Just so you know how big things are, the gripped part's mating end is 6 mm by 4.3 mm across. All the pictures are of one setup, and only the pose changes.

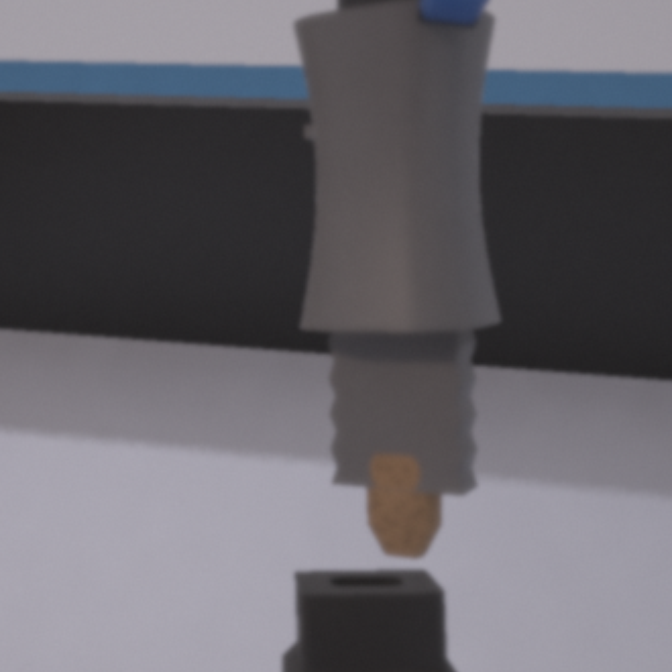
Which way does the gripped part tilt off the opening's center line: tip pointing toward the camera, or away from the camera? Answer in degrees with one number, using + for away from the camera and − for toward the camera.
6
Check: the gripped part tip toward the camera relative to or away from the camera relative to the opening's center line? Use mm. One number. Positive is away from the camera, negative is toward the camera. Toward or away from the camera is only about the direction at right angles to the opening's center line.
-10.5
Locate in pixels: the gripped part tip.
(405, 553)
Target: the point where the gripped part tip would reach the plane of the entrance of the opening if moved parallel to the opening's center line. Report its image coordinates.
(406, 605)
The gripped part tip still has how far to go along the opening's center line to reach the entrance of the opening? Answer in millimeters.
4.4 mm

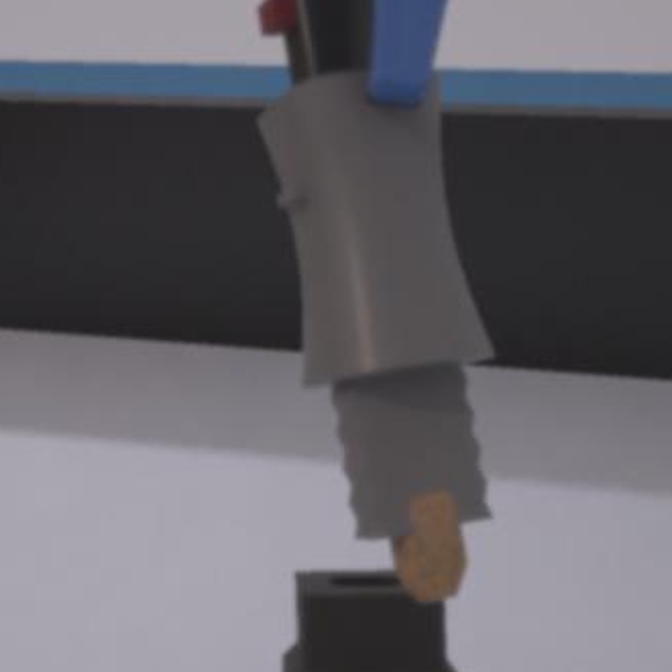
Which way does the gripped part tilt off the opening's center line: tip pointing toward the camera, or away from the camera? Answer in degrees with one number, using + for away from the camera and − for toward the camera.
-4
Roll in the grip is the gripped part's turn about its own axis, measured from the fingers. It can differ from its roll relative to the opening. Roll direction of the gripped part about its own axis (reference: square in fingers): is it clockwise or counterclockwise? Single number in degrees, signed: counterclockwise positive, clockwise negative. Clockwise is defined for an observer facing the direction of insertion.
21
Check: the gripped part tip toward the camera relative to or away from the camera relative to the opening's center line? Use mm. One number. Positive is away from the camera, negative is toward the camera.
-9.1
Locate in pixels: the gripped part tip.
(436, 598)
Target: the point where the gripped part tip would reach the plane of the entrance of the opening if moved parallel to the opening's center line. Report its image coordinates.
(437, 603)
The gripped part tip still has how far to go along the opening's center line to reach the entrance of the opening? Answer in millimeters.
0.4 mm

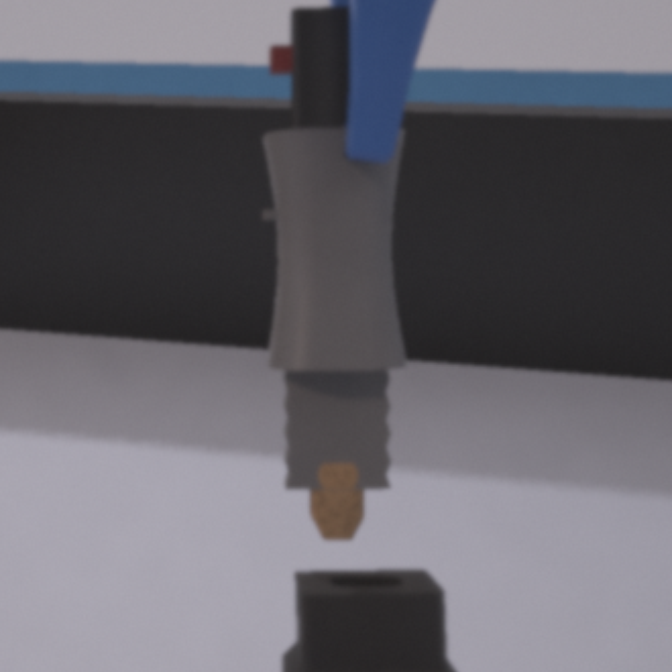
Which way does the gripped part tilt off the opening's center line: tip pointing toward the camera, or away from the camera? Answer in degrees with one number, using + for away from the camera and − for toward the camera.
5
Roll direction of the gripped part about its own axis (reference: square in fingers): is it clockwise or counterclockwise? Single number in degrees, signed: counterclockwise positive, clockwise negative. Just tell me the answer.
0
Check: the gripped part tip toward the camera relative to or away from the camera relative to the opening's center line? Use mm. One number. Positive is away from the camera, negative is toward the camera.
19.0
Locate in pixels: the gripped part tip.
(337, 538)
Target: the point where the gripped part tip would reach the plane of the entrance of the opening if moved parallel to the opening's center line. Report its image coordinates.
(337, 547)
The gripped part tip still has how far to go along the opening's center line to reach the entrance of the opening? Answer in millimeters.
1.1 mm

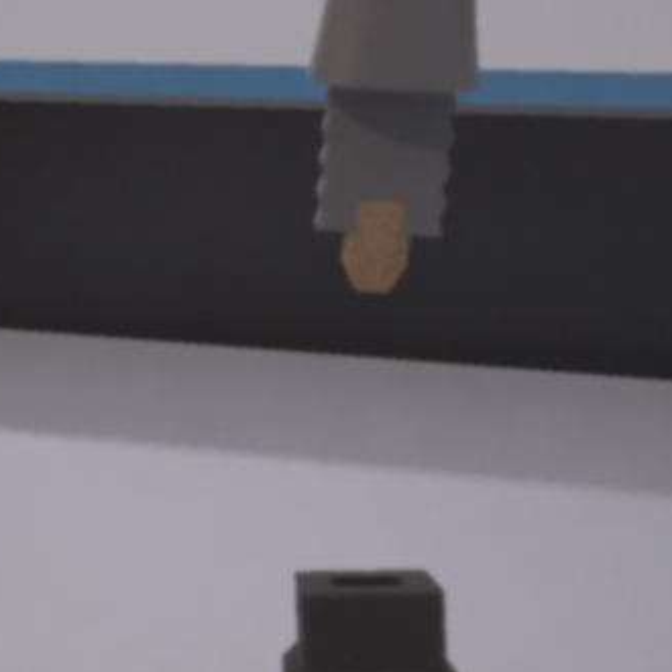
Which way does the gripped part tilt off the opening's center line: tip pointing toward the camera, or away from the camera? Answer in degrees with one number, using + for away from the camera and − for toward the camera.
20
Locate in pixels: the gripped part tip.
(371, 287)
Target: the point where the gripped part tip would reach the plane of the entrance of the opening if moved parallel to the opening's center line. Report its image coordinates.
(380, 581)
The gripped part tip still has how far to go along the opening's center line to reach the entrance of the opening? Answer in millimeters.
28.1 mm

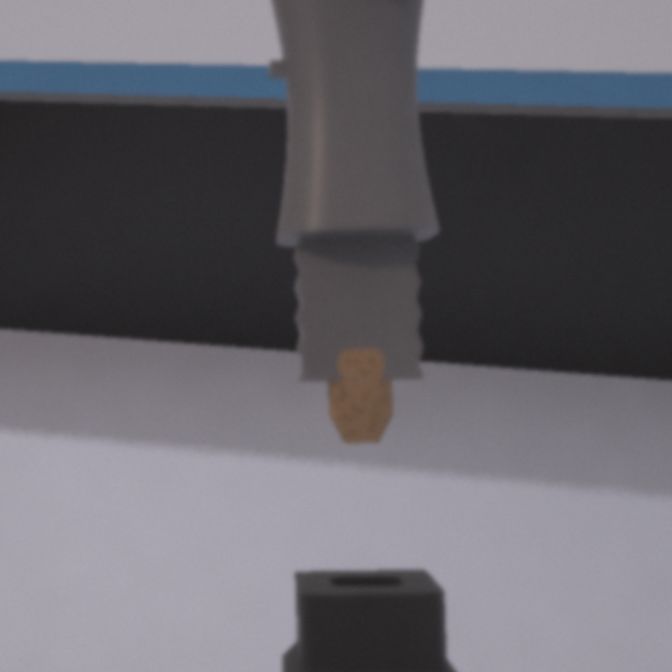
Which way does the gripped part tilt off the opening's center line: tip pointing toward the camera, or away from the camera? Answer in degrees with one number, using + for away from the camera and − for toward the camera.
0
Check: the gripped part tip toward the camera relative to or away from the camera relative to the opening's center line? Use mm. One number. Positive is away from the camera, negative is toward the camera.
0.0
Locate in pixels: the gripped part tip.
(361, 442)
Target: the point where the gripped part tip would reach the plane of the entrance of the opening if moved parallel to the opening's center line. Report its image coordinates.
(366, 581)
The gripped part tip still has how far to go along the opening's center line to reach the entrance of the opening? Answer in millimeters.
13.3 mm

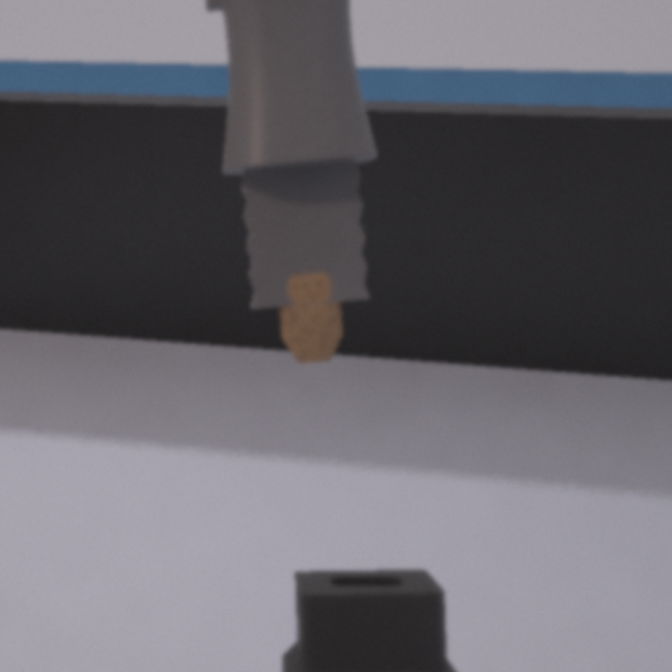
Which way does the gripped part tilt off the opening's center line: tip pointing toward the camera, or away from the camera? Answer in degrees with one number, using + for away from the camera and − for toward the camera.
7
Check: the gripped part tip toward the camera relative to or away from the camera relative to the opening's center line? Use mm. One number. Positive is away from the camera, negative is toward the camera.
4.8
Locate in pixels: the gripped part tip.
(314, 361)
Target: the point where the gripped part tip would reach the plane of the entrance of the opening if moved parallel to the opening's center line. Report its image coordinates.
(320, 571)
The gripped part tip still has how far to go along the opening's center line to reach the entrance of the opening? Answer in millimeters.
21.2 mm
